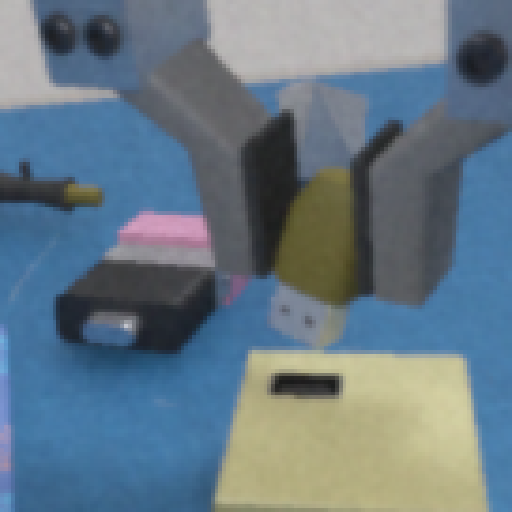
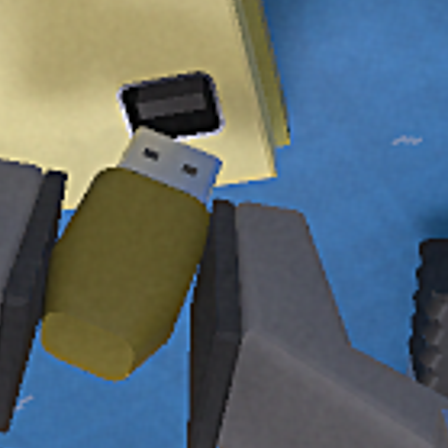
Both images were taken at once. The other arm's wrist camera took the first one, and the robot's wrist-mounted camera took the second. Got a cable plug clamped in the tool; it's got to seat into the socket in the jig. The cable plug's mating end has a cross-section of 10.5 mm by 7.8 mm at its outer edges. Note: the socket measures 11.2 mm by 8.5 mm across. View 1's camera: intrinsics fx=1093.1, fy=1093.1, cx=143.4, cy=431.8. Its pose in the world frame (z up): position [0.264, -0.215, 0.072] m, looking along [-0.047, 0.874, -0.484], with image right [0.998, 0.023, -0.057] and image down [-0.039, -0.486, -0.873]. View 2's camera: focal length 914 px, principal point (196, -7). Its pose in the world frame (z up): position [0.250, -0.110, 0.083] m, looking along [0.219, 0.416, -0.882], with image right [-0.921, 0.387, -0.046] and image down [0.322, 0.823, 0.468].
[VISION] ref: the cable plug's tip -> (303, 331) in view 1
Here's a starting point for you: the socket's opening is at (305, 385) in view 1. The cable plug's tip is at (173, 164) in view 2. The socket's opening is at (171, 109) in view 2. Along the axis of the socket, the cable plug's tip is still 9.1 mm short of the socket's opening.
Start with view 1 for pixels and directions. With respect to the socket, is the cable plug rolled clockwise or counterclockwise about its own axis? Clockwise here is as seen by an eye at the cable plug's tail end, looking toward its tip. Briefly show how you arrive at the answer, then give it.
Across its tip, its midline runs from (276, 317) to (330, 344)
Matched to the socket, that would run from (272, 322) to (334, 339)
So it's rolled about 28° clockwise
Final answer: clockwise

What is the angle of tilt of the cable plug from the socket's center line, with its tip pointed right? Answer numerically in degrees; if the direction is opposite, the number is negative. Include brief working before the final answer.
Tip at (303, 331)
20 mm back along its center line: (338, 216)
If it were straight, that would be at (305, 211)
The difference has a component of 33.2 px right
At about 6.59 px/mm, that's 33.2 / 6.59 = 5.0 mm
Its tail end leans asin(5.0 / 20) = 14° that way, so its tip points left
Final answer: -14

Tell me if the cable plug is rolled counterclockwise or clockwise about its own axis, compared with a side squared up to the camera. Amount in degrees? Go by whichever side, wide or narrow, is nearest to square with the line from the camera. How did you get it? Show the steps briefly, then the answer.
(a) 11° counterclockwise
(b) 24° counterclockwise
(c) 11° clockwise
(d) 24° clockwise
Across its tip, its midline runs from (276, 317) to (330, 344)
Square to the camera, that would run from (272, 322) to (334, 340)
So it's rolled about 24° clockwise
Final answer: d

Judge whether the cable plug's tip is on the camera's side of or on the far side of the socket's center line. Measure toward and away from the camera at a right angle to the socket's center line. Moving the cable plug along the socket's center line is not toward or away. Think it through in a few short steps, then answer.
View 1: tip at (303, 331), socket at (305, 385)
View 2: tip at (173, 164), socket at (171, 109)
Let g be the gap along the axis, d the offset away from view 1's camera, and s the offset to the right in view 1
s ≈ -0.5 mm
In view 1 it looks 8.8 mm out along the axis: 0.89 g + 0.45 d = 8.8
In view 2 it looks 6.2 mm out along the axis: 0.58 g + 0.75 d + 0.32 s = 6.2
Solving: g = 9.2 mm, d = 1.4 mm
Final answer: far side
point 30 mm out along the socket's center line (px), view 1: (308, 209)
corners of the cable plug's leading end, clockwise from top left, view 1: (264, 323), (289, 312), (342, 338), (318, 351)
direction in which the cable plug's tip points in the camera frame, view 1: [-0.19, 0.83, 0.52]
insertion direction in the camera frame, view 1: [0.06, 0.87, 0.48]
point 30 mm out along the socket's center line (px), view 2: (148, 293)
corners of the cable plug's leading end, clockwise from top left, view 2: (138, 123), (224, 157), (207, 203), (125, 170)
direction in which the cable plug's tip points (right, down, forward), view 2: [0.29, -0.50, 0.82]
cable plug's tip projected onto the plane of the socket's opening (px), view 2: (178, 117)
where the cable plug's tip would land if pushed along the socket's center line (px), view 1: (302, 381)
